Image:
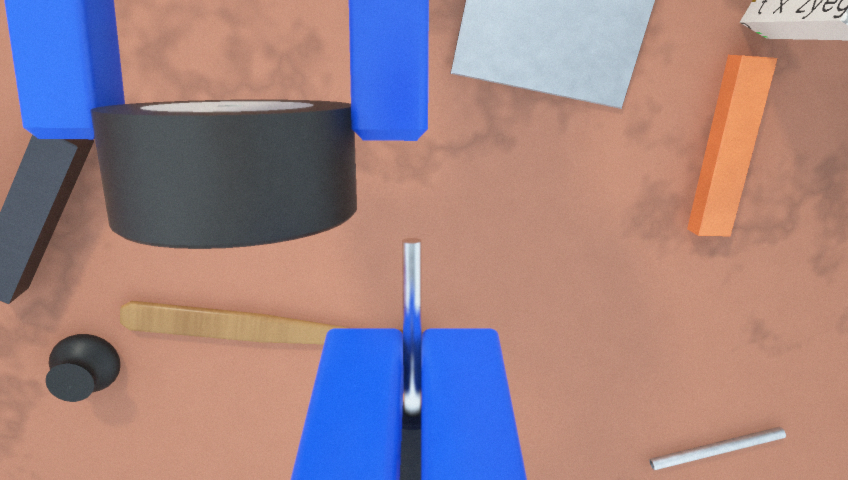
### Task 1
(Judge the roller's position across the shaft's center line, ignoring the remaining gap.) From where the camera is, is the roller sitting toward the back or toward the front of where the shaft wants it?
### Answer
back
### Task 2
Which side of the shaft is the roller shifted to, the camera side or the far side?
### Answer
The far side, 21.0 mm.
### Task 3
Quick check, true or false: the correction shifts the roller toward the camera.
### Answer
True
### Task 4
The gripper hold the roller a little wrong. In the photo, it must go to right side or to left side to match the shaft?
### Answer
Right side
